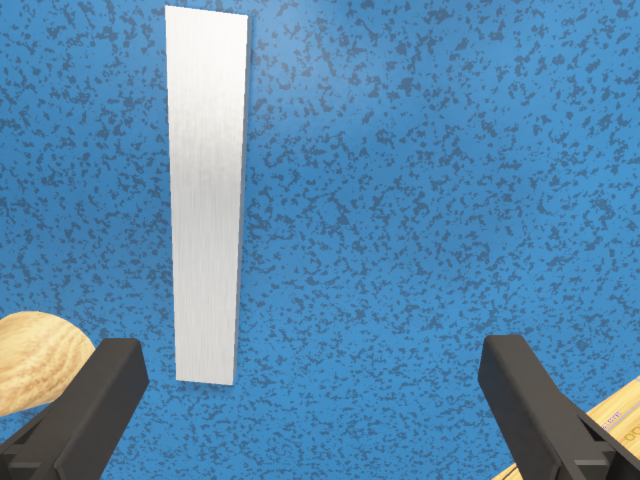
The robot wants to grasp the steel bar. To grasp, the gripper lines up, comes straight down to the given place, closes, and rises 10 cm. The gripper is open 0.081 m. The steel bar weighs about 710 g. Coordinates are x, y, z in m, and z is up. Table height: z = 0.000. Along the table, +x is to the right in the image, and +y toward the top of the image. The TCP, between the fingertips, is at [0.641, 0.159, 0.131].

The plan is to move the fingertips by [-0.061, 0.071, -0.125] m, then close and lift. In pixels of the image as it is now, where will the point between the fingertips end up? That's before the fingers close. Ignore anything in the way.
[179, 43]

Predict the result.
It swings in the fingers, since they grip too far from its center of mass.
